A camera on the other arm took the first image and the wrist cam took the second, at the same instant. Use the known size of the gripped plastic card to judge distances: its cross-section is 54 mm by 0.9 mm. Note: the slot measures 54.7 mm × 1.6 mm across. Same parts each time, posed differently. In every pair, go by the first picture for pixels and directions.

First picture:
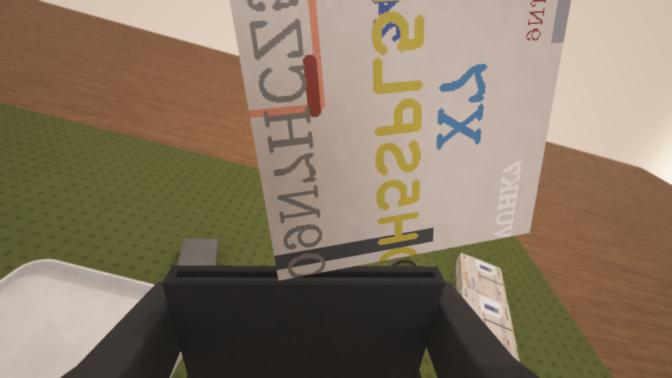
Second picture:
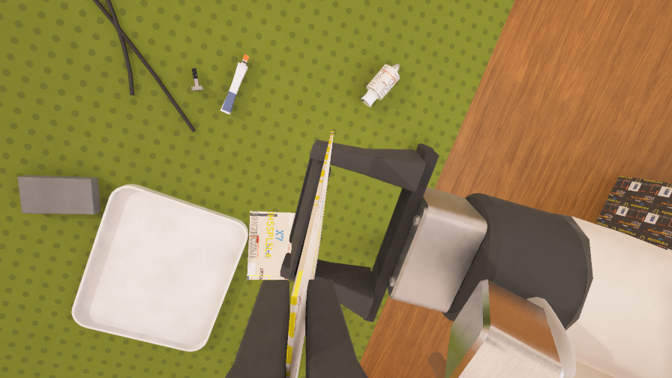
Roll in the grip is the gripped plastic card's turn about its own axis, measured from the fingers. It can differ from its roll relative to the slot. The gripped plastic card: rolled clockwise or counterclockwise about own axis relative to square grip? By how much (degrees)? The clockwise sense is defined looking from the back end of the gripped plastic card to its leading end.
3° clockwise

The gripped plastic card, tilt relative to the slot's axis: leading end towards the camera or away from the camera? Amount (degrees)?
6° towards

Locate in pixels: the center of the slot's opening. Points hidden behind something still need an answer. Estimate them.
[309, 273]

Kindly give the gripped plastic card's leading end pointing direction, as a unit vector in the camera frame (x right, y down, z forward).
[0.07, 0.92, 0.38]

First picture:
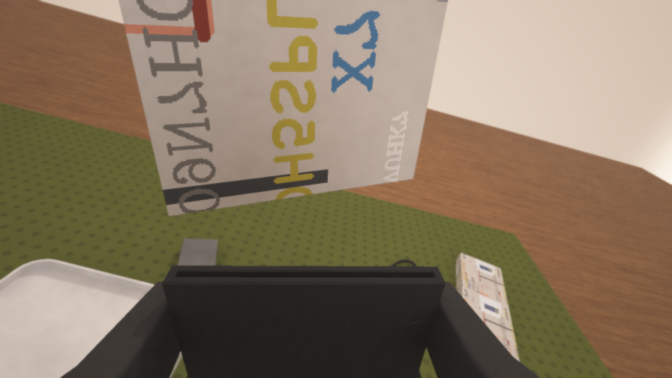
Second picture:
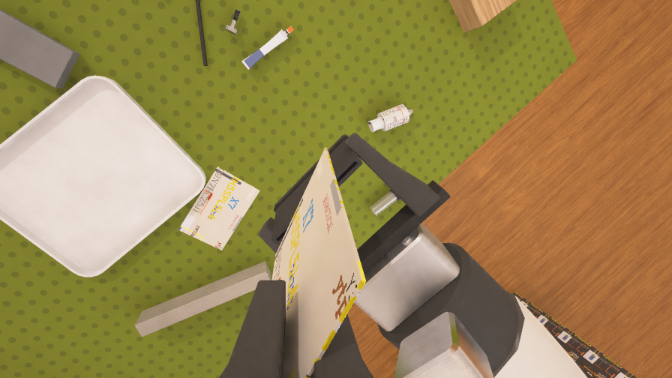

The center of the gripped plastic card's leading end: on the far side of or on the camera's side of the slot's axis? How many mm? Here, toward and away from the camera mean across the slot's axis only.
9.2 mm to the far side

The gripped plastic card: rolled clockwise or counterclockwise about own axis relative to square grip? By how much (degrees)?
22° clockwise

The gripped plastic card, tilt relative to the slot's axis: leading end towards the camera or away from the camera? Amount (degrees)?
0°

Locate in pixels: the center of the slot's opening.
[309, 273]

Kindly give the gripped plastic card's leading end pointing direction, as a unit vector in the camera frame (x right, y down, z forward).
[-0.06, 0.87, 0.49]

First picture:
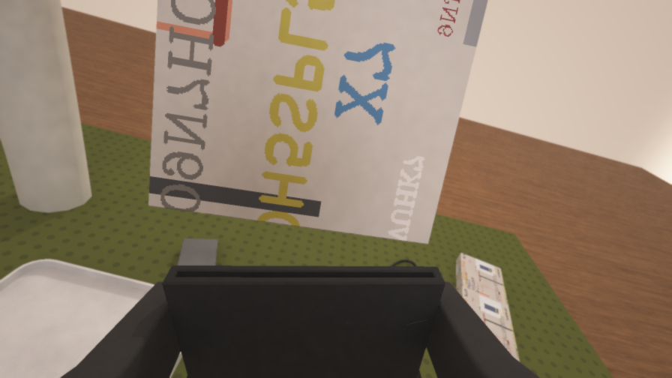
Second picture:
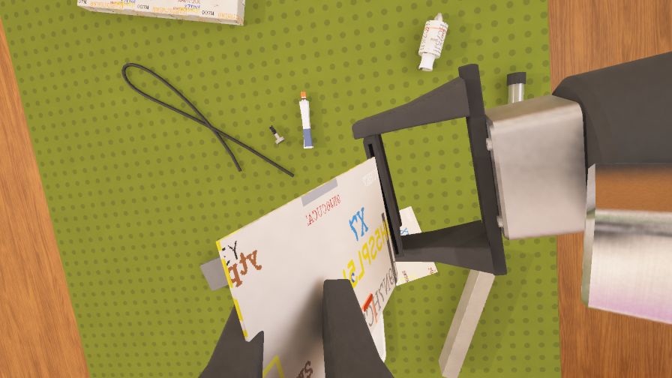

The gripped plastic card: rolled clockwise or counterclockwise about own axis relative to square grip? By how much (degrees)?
17° counterclockwise

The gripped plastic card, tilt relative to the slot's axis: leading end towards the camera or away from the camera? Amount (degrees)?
16° towards

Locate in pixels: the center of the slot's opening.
[309, 273]

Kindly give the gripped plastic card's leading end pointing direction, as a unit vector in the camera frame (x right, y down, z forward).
[-0.17, 0.96, 0.21]

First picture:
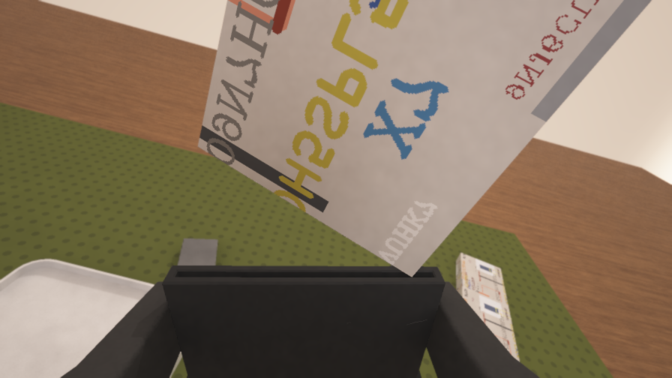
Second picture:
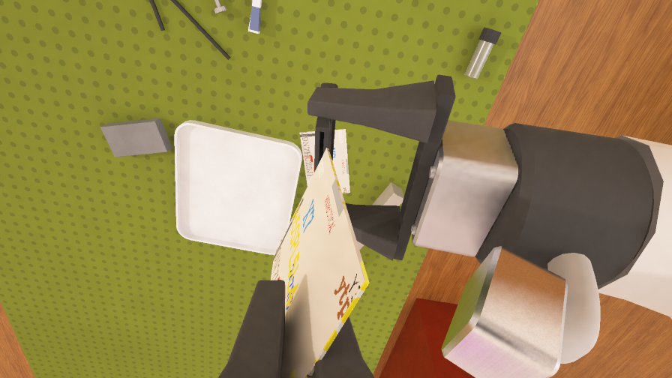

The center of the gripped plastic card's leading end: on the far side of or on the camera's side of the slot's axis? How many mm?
7.3 mm to the far side

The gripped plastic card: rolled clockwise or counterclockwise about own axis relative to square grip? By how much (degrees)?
23° clockwise

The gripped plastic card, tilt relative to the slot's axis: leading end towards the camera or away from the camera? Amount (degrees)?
8° away

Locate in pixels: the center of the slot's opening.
[309, 273]

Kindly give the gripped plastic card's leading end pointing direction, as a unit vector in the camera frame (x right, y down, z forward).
[-0.40, 0.74, 0.54]

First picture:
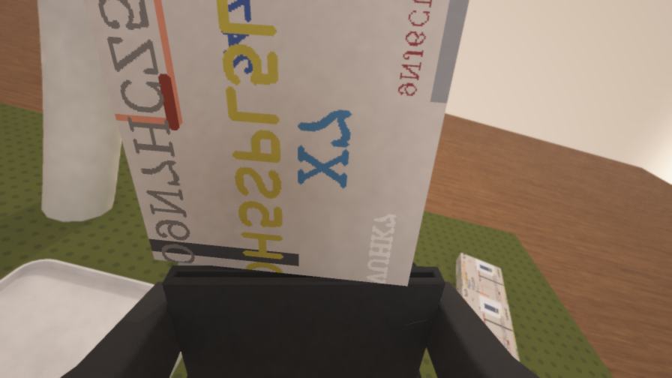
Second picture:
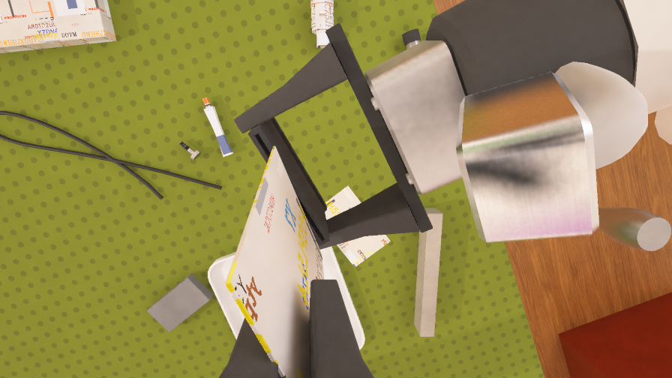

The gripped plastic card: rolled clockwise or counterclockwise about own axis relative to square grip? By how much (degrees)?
22° counterclockwise

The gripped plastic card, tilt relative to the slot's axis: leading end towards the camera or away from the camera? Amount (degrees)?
1° towards

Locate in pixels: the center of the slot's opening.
[309, 273]

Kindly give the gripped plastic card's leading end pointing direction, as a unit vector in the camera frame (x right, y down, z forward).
[-0.06, 0.88, 0.48]
